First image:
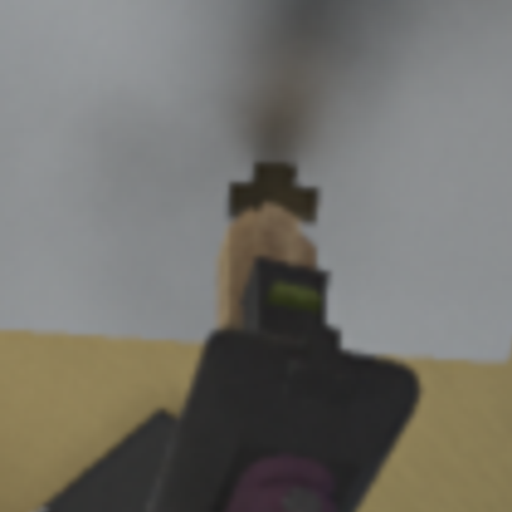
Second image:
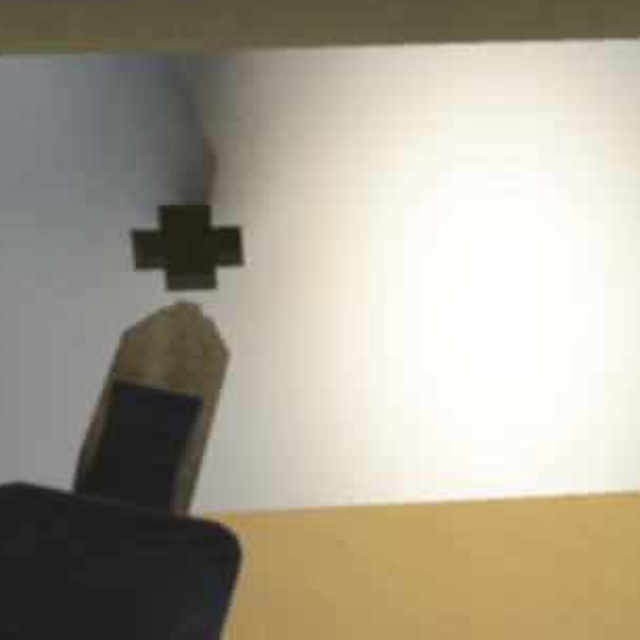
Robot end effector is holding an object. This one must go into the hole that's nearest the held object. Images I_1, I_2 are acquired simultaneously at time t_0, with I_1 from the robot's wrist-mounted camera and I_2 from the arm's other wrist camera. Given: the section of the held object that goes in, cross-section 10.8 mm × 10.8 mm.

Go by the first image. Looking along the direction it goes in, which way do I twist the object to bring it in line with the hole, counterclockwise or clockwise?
Twist it 15° counterclockwise.
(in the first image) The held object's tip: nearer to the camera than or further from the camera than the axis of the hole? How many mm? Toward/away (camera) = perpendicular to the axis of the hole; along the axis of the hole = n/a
2.8 mm nearer
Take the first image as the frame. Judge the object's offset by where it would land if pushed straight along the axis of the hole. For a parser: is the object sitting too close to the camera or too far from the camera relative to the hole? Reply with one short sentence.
It is too close to the camera.
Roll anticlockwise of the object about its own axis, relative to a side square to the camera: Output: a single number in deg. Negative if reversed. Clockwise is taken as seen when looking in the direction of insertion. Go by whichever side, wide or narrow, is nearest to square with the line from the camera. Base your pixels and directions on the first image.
-18
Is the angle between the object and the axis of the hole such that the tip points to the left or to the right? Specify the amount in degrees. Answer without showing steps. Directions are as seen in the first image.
5° left
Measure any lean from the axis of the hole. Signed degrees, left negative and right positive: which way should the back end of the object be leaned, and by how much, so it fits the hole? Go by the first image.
-5°
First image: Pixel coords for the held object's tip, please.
[265, 220]
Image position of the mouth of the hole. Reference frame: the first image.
[273, 202]
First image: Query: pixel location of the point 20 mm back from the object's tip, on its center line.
[269, 332]
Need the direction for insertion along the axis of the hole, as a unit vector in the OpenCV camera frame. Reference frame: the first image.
[0.09, -0.75, 0.66]
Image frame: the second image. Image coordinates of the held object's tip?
[185, 320]
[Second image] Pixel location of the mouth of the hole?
[187, 248]
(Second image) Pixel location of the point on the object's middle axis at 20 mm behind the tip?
[138, 470]
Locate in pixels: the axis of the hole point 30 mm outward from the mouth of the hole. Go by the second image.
[146, 468]
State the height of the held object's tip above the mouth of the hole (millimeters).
7.9
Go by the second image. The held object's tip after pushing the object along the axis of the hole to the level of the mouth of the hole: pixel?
[194, 268]
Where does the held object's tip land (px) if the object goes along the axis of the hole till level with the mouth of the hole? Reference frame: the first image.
[269, 183]
